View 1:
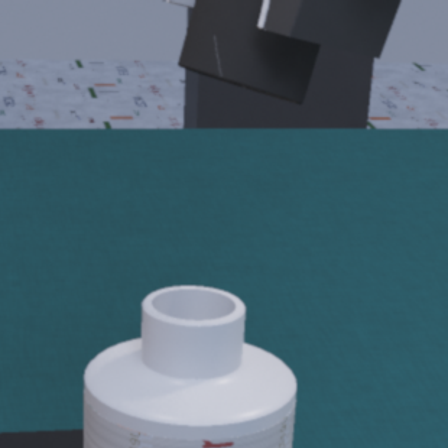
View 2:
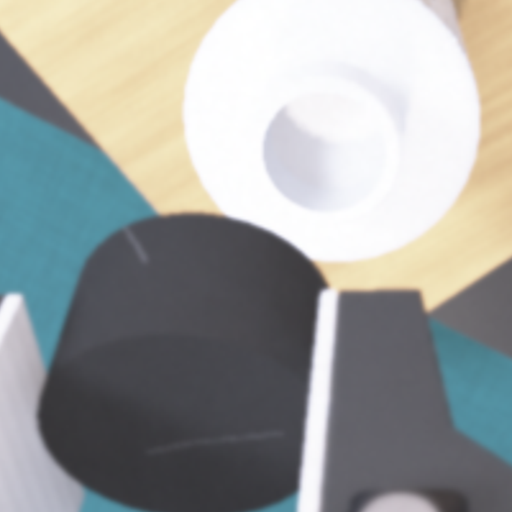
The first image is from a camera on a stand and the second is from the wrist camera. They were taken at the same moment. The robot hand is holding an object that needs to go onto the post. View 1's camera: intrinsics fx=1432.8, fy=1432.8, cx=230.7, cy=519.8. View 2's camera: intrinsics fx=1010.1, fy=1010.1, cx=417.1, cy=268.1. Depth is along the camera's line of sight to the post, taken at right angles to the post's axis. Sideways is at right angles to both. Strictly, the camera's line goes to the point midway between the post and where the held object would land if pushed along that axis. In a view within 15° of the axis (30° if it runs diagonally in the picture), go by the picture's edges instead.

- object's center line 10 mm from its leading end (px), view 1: [256, 28]
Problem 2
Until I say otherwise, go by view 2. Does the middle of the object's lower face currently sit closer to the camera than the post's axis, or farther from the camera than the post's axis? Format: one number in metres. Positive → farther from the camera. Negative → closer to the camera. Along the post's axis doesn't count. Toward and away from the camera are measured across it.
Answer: 0.0049
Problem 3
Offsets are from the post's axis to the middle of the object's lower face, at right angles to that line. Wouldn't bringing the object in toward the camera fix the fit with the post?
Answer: Yes
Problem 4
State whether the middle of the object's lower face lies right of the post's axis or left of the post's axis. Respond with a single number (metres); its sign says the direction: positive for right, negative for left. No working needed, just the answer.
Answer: -0.0058
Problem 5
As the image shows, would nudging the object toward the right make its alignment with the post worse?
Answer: No
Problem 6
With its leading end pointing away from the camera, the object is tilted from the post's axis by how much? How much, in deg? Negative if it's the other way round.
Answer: -18
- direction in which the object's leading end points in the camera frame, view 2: [-0.03, -0.67, 0.75]
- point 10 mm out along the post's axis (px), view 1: [196, 255]
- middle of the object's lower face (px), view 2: [208, 309]
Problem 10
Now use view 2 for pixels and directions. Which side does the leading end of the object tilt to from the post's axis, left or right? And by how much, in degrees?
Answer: 8° left
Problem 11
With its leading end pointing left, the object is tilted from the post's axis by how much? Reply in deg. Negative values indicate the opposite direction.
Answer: 8
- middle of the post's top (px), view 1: [193, 304]
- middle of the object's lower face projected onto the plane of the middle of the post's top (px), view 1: [227, 313]
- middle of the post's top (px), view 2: [324, 154]
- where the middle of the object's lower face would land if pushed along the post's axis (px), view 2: [269, 171]
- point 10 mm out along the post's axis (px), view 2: [317, 176]
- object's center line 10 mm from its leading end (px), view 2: [193, 391]
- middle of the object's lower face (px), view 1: [240, 85]
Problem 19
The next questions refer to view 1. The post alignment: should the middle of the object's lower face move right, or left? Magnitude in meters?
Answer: 0.0065 m left
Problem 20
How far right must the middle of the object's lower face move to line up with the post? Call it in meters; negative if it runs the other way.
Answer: -0.0065
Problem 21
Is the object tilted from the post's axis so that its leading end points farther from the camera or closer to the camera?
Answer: closer
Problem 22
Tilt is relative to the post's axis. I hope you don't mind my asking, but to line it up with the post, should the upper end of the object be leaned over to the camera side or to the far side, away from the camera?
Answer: Camera side
